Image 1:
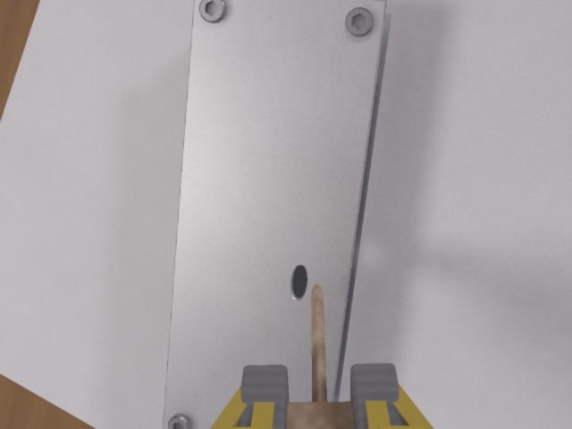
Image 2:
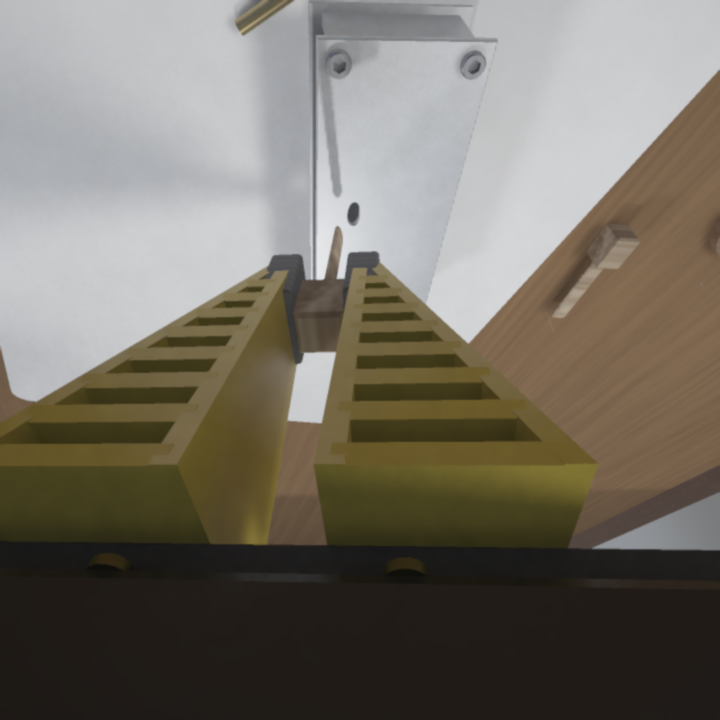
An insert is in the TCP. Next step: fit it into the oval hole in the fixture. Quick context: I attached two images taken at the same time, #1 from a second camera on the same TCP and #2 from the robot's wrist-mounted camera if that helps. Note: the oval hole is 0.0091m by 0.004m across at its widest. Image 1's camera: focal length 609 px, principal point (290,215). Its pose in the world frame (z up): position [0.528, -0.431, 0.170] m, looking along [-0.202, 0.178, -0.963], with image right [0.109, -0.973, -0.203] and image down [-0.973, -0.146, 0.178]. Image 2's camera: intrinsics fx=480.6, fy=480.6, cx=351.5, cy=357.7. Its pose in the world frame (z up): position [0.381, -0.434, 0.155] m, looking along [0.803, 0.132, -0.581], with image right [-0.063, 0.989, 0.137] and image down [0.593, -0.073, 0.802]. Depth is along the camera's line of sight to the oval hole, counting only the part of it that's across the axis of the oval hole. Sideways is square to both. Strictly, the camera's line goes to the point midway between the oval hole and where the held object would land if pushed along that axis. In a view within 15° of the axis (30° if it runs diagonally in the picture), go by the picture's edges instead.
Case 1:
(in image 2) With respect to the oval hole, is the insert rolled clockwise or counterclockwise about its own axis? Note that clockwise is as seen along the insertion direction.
Counterclockwise
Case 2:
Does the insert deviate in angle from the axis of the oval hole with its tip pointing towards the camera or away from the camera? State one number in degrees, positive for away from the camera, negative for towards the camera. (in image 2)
19
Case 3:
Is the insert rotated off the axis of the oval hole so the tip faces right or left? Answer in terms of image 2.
Right
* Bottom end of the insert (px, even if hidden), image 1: (317,296)
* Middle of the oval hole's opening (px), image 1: (299,282)
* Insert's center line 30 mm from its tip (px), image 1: (319,388)
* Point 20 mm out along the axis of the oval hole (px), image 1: (282,308)
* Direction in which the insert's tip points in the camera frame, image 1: [0.02, -0.47, 0.88]
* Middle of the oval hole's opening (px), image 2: (353,214)
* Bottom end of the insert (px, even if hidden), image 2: (338,237)
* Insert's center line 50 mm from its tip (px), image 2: (322,322)
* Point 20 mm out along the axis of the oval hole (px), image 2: (362,255)
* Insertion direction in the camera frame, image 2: [-0.14, -0.80, 0.58]
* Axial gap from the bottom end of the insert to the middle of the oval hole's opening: 10.2 mm
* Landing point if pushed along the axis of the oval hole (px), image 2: (334,216)
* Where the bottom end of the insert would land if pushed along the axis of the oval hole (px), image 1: (323,284)
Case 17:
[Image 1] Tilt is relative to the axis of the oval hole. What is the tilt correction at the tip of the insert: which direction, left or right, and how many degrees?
Right, 17°
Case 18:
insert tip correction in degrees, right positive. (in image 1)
17
